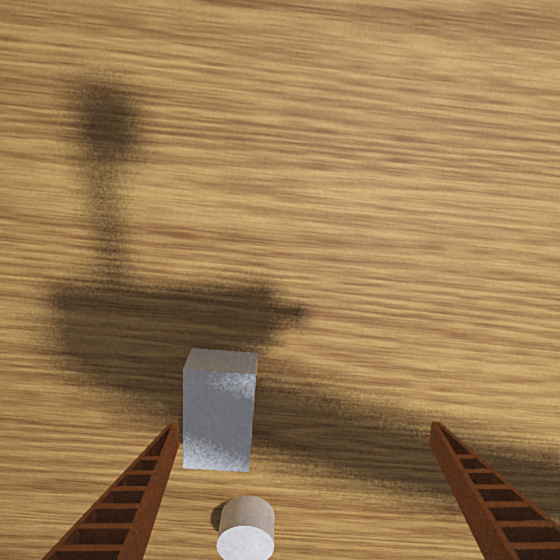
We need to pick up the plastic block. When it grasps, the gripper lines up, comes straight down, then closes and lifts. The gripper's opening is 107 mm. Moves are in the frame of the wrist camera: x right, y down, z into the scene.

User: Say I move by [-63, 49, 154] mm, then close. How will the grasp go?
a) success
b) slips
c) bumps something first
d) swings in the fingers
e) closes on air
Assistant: a

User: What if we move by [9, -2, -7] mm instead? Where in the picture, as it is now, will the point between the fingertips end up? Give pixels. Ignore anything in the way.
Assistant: [328, 435]

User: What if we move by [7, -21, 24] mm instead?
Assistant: [315, 369]

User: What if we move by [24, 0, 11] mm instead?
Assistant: [355, 423]

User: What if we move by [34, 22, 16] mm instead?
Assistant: [375, 466]

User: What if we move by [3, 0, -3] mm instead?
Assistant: [310, 435]

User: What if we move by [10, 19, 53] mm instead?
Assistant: [316, 428]

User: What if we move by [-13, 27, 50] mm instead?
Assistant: [275, 444]

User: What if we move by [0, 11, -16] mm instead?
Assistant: [306, 479]
